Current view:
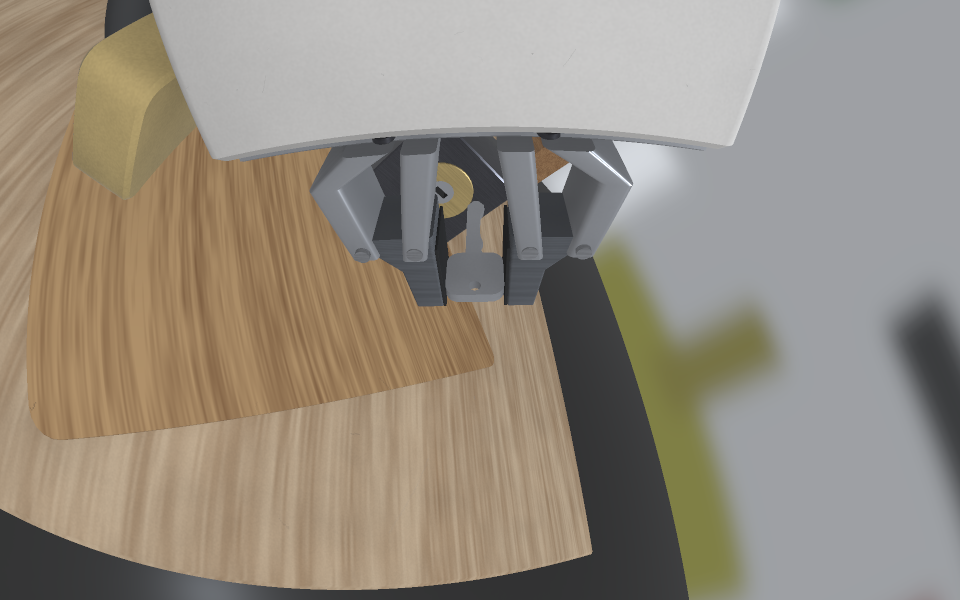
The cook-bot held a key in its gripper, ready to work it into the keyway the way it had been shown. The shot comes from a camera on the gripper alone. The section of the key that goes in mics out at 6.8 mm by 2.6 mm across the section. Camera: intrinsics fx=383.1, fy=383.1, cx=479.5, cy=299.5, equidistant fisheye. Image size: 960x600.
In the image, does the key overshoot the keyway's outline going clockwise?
No.
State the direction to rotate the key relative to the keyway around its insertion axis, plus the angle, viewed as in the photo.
clockwise, 51°
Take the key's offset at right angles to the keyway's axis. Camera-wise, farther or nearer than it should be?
Nearer
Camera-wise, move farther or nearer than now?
Farther
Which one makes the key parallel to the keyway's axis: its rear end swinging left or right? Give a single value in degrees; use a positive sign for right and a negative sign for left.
1
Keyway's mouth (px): [440, 192]
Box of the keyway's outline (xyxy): [433, 185, 448, 198]
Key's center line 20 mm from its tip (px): [475, 235]
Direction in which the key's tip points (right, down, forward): [0.00, -0.78, 0.63]
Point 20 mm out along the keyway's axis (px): [438, 215]
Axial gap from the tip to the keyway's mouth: 26.7 mm
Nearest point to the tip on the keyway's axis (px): [437, 224]
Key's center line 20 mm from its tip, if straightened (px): [477, 233]
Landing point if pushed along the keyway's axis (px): [474, 172]
